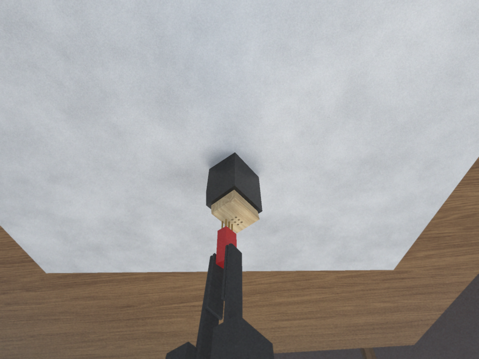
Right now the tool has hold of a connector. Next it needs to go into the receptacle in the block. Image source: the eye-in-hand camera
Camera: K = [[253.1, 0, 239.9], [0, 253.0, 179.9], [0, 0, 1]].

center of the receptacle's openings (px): (236, 221)
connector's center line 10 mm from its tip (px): (227, 233)
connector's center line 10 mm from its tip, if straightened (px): (228, 233)
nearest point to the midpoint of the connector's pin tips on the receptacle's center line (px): (237, 222)
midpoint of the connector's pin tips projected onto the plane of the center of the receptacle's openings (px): (227, 221)
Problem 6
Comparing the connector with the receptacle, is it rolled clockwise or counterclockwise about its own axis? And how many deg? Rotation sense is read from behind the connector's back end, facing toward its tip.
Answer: Unclear from this view: somewhere between 16° clockwise and 14° counterclockwise. I'd look again from closer, or from another side.
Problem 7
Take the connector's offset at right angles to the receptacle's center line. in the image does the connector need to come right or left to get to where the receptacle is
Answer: right
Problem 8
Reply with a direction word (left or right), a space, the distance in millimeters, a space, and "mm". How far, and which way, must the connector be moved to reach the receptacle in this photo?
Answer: right 7 mm
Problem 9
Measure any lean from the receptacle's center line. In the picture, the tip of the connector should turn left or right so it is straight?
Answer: left
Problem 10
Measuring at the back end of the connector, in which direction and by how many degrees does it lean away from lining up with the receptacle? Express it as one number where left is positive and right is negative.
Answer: +5°
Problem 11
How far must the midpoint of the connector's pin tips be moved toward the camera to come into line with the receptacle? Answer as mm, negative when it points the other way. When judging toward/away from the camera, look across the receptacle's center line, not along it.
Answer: -1
